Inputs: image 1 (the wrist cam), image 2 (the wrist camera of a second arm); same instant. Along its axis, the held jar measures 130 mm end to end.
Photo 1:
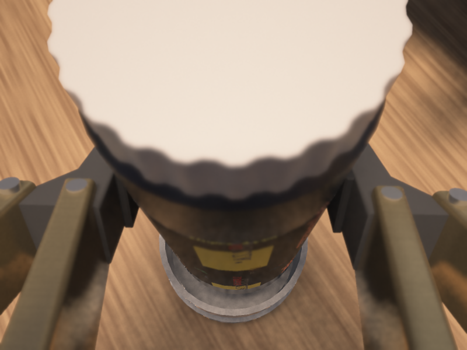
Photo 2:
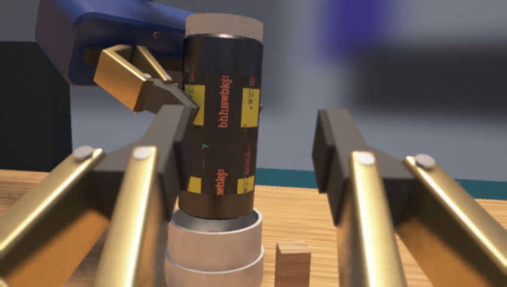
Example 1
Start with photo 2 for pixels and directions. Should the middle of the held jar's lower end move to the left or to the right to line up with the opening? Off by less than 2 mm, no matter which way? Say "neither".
neither

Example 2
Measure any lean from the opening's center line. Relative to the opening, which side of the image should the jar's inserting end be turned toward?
Right

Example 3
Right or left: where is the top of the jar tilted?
right

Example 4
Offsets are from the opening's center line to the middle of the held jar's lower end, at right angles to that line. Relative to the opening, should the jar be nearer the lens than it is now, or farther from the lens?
Farther

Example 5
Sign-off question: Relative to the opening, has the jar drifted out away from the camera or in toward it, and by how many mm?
In toward the camera, 2 mm
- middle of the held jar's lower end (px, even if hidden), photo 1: [236, 231]
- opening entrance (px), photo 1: [233, 237]
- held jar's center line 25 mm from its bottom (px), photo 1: [236, 215]
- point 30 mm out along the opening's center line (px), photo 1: [234, 219]
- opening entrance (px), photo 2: [216, 215]
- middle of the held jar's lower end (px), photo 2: [216, 207]
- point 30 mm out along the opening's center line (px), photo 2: [216, 175]
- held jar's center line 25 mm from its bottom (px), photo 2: [217, 174]
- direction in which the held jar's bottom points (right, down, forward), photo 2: [-0.06, 0.99, 0.14]
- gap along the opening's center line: 6 mm
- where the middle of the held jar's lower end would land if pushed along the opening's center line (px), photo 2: [215, 216]
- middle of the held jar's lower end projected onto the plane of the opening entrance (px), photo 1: [236, 234]
